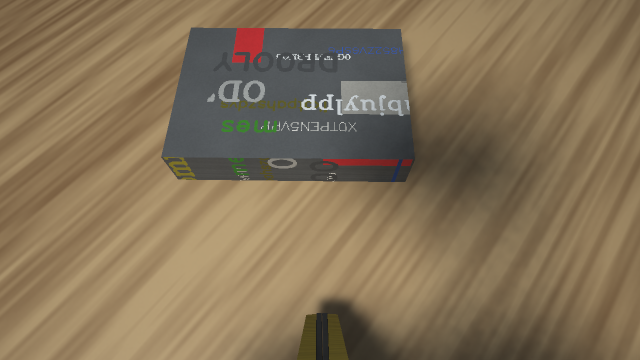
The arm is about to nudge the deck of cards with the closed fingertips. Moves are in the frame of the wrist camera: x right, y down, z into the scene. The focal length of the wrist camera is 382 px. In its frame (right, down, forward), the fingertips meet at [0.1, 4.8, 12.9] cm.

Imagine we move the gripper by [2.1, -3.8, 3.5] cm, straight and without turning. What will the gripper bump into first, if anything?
The table

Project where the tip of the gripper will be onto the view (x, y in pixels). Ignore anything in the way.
[370, 203]

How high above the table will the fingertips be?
-0.3 cm
